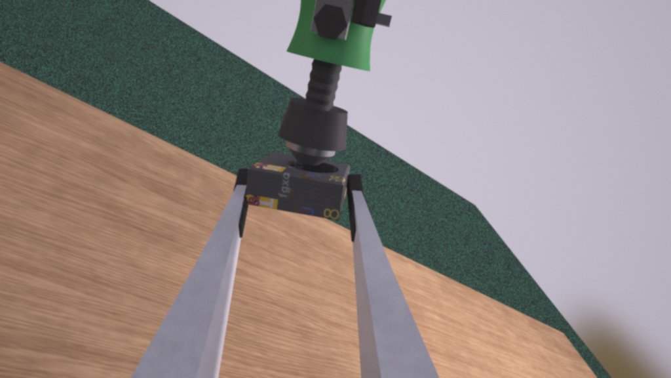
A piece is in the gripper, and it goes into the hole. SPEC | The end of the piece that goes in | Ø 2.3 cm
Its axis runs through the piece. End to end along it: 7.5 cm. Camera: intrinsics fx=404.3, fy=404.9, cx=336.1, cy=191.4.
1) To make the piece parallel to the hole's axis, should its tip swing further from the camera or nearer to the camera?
Nearer
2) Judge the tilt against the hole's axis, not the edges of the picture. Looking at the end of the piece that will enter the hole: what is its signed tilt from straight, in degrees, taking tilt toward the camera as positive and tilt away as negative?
-3°
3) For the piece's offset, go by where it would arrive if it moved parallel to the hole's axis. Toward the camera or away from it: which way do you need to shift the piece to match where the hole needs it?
Toward
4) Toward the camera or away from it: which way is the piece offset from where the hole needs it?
Away
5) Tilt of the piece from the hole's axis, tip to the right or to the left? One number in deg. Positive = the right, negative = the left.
-4
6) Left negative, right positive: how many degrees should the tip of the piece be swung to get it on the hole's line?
4°
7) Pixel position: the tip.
(307, 161)
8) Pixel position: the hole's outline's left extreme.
(287, 162)
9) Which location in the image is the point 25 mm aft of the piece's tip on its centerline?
(318, 107)
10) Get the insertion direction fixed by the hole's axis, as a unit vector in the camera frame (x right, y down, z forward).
[-0.15, 0.95, 0.27]
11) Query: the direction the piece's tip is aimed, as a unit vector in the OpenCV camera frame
[-0.22, 0.92, 0.32]
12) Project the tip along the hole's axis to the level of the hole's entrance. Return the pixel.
(307, 162)
